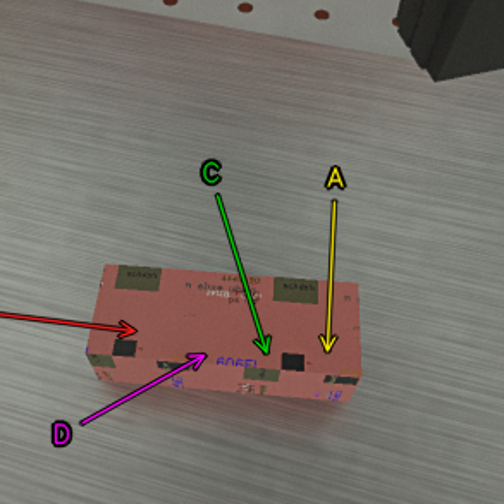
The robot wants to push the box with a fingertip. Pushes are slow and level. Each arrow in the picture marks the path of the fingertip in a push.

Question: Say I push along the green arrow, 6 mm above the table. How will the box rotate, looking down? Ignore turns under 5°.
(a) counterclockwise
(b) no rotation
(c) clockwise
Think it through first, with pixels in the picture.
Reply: The push goes from [217, 195] to [266, 352].
In the picture, it goes mostly down.
The center of mass is at [226, 332]. Projected to the push's height, it's at [226, 340].
The push's line passes right of the center of mass.
Pushing down, right of the center of mass, turns it clockwise.
Answer: c
